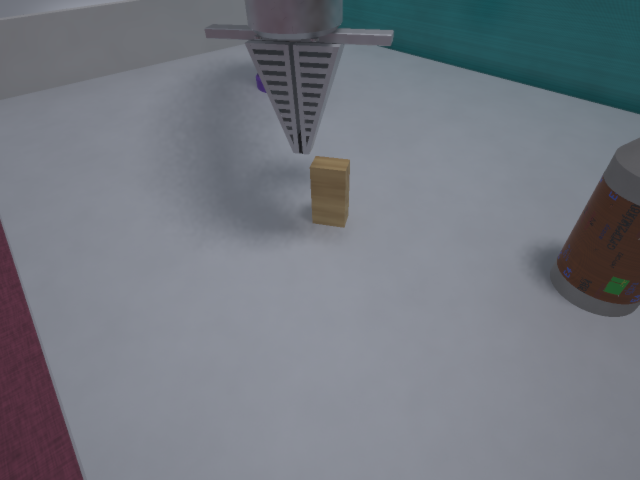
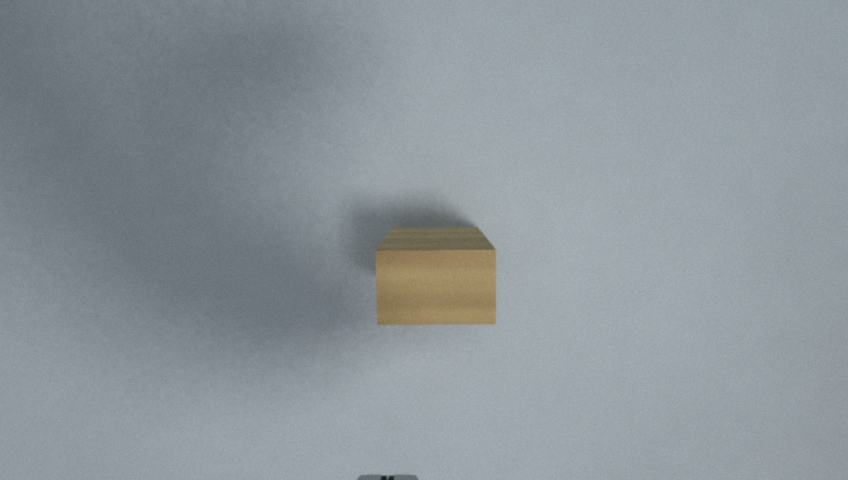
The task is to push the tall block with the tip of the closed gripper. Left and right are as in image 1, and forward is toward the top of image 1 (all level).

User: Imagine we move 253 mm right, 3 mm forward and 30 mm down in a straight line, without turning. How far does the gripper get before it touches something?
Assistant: All the way
